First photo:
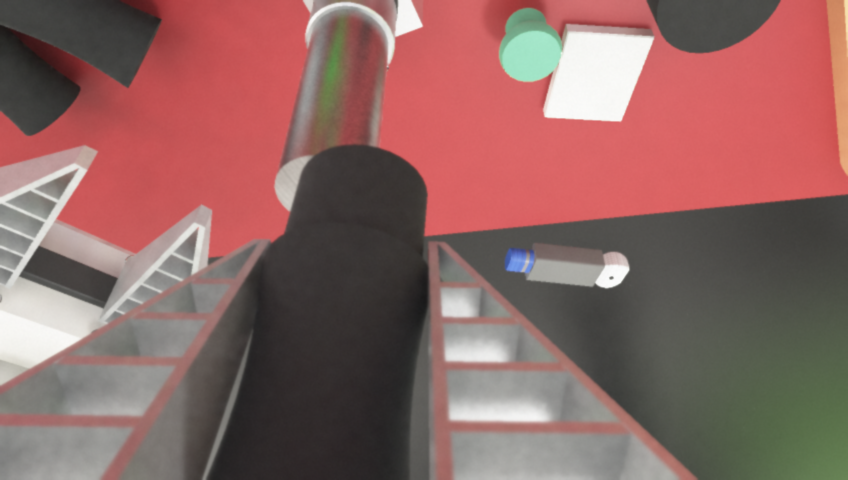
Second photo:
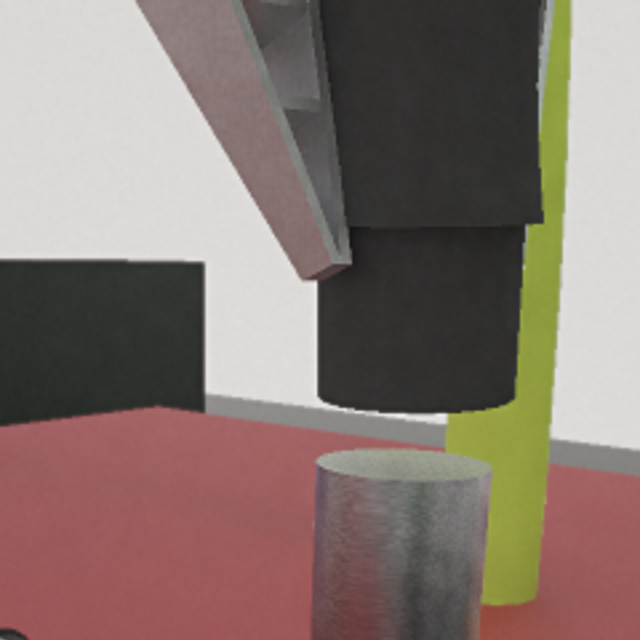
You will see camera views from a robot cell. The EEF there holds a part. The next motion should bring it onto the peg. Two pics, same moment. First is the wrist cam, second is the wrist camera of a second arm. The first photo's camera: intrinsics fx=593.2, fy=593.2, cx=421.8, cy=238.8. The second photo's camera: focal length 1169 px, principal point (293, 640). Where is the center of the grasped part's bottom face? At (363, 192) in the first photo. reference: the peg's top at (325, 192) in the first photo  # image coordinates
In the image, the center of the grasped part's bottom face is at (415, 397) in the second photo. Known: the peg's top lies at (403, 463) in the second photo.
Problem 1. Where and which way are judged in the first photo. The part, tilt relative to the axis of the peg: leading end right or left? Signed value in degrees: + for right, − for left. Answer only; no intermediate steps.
+2.8
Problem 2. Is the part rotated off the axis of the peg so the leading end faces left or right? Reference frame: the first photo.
right
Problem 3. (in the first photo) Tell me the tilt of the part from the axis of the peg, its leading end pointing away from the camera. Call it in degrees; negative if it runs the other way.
-0.8
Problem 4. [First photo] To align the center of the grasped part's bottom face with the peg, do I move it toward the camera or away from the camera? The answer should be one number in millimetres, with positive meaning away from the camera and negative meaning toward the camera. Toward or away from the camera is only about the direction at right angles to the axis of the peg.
+9.4
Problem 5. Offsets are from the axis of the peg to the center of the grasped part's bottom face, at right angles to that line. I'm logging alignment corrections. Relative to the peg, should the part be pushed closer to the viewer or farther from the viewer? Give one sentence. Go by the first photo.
It should be pushed farther from the viewer.
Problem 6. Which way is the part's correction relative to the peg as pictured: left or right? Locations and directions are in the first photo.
Left
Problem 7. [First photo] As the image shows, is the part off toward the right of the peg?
Yes
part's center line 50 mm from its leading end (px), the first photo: (323, 416)
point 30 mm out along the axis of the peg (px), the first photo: (307, 300)
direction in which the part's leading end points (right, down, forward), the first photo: [0.07, -0.77, 0.64]
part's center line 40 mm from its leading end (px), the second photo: (424, 80)
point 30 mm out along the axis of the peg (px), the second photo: (417, 221)
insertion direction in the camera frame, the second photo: [-0.03, 0.95, 0.32]
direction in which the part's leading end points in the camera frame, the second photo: [0.01, 0.93, 0.36]
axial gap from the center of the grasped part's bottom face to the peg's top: 7.2 mm
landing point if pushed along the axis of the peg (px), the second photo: (412, 448)
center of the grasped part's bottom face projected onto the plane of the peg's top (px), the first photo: (366, 168)
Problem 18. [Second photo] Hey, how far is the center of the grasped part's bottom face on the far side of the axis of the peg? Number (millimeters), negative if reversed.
+12.6
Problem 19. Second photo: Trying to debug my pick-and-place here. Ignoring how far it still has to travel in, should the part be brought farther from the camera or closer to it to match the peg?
Closer
